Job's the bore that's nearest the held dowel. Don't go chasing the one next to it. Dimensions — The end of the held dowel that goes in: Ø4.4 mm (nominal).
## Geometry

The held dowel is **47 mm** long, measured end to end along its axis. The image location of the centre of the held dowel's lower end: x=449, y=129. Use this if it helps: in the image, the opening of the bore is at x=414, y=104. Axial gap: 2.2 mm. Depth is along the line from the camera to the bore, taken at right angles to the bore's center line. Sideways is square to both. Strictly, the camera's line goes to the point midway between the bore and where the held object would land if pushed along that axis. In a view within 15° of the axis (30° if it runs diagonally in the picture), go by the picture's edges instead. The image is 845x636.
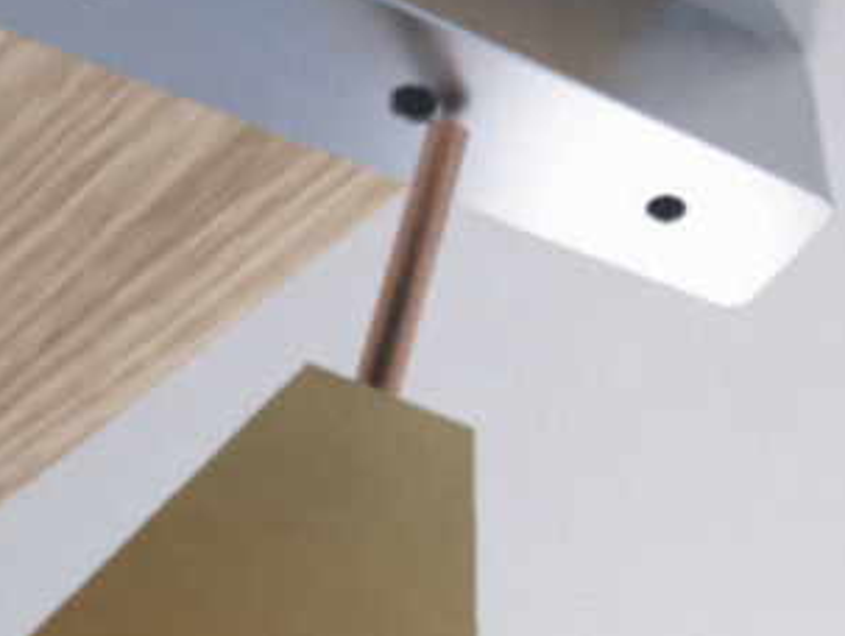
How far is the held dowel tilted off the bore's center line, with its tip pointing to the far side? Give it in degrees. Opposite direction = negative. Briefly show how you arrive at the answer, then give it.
If it were straight, the held dowel would be seen about 43° from end-on
It's seen about 63° from end-on
Its rear end leans 63 - 43 = 20° to the far side, so its tip points to the near side
So: -20
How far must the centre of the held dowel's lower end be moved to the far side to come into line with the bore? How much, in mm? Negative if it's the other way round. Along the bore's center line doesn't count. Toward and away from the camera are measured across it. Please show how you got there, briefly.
Tip at x=449, y=129, bore at x=414, y=104
Gap along the axis ≈ 2.2 mm
Pushed straight in, it lands at x=451, y=115
Its miss has a component of 2.8 px to the far side
Scale that way ≈ 7.01 px/mm
Offset = 2.8 / 7.01 = 0.4 mm
So: -0.4
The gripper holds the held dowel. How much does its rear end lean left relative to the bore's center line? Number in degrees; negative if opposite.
4
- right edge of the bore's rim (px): x=437, y=109
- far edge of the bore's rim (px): x=411, y=121
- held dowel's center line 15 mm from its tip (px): x=412, y=259
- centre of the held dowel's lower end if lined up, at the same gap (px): x=411, y=118
